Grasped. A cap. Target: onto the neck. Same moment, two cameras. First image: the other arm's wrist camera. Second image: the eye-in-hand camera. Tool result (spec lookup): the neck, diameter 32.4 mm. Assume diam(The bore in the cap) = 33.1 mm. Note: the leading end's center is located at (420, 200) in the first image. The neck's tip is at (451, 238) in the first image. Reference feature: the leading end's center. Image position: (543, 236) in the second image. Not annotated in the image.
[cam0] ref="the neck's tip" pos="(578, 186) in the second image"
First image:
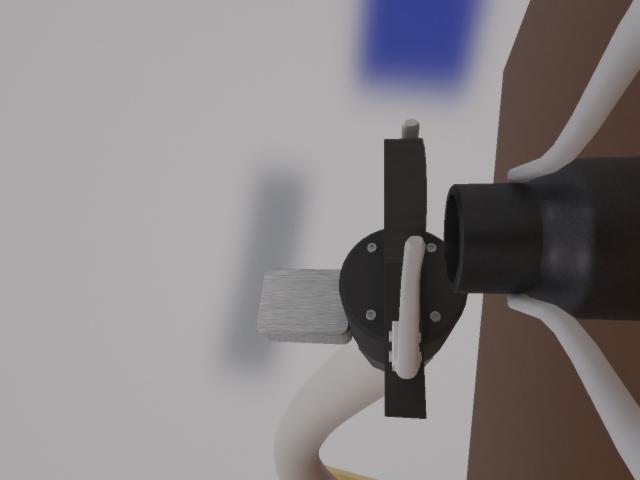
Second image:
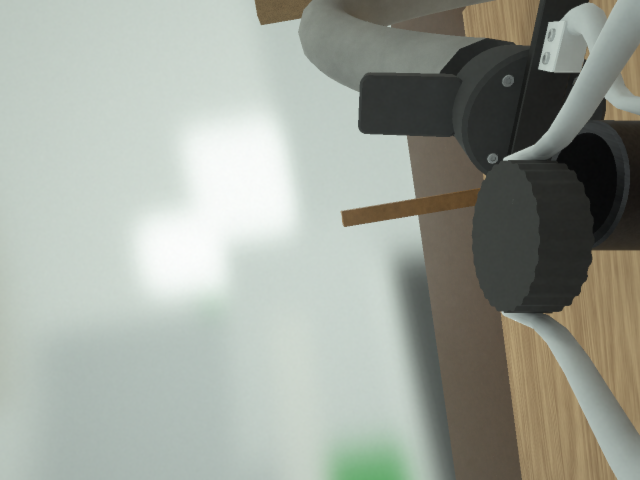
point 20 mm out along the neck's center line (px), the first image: (383, 238)
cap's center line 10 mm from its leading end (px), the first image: (388, 201)
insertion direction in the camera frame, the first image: [0.99, 0.00, -0.14]
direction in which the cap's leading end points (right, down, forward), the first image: [0.99, 0.00, -0.14]
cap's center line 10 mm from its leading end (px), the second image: (504, 236)
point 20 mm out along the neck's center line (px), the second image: (500, 186)
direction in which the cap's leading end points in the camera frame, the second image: [1.00, 0.00, 0.01]
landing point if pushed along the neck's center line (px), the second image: (576, 236)
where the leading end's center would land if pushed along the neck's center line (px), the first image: (448, 200)
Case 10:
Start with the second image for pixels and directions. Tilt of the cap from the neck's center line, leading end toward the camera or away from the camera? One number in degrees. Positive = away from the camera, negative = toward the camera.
0
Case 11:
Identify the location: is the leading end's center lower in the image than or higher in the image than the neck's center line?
lower
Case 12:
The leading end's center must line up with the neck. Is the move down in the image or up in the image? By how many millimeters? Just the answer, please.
up, 12.8 mm
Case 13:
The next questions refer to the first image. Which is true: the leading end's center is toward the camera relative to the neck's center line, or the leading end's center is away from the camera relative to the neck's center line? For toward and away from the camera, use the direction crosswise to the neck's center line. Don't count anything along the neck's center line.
away
